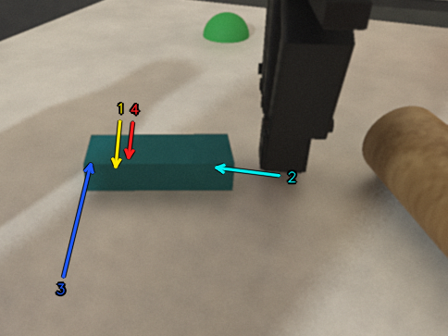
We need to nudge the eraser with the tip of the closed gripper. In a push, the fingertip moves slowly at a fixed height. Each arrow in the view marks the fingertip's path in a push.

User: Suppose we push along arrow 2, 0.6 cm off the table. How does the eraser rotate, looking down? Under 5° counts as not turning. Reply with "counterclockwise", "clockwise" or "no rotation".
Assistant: no rotation
